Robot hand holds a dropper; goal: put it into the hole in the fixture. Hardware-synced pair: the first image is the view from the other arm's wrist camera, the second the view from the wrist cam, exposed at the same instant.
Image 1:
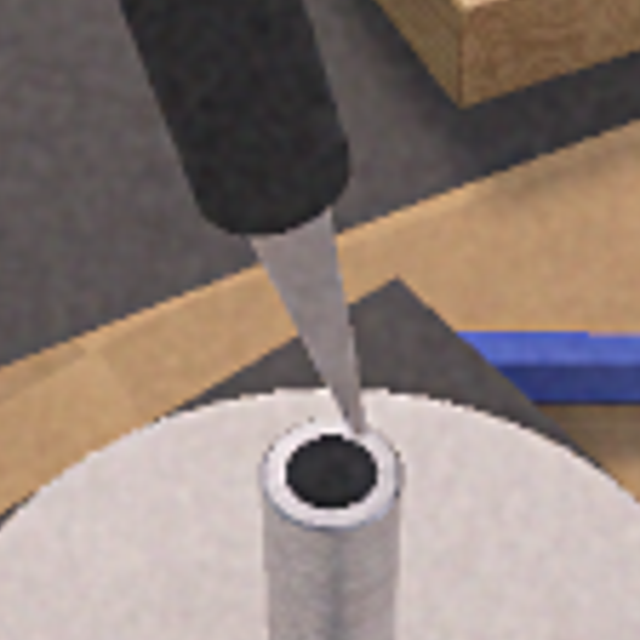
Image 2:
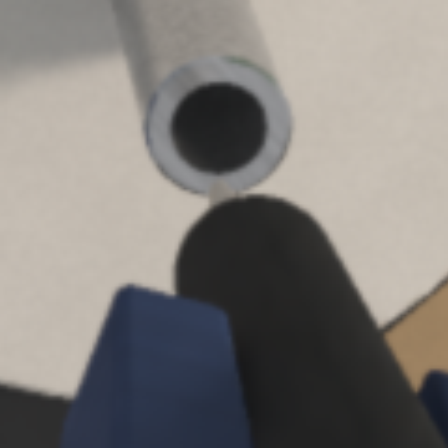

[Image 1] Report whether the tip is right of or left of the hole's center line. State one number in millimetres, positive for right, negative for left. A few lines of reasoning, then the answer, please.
Tip at [359, 431], hole at [331, 471]
Gap along the axis ≈ 6.5 mm
Pushed straight in, it lands at [359, 480]
Its miss has a component of 27.7 px right
Scale that way ≈ 12.33 px/mm
Offset = 27.7 / 12.33 = 2.2 mm
=> 2.2
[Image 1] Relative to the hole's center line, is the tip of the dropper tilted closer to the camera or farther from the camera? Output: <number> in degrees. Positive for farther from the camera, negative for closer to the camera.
1
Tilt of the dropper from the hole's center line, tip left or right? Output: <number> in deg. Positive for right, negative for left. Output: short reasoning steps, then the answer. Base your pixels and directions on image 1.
Tip at [359, 431]
30 mm back along its center line: [271, 173]
If it were straight, that would be at [364, 159]
The difference has a component of 92.2 px left
At about 14.73 px/mm, that's 92.2 / 14.73 = 6.3 mm
Its rear end leans asin(6.3 / 30) = 12° that way, so its tip points right
=> 12
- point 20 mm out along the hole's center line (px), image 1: [331, 309]
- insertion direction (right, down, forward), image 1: [-0.02, 0.58, 0.81]
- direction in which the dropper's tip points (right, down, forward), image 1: [0.19, 0.55, 0.81]
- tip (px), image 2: [218, 189]
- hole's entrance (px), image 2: [219, 128]
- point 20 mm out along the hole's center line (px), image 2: [252, 234]
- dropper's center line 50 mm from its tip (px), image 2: [288, 353]
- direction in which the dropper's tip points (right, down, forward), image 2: [0.00, 0.03, 1.00]
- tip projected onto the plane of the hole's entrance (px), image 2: [208, 156]
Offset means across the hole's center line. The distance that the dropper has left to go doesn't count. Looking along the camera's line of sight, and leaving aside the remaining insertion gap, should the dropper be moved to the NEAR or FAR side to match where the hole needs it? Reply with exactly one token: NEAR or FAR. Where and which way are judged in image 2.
NEAR
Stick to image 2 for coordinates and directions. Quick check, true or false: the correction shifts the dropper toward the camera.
True
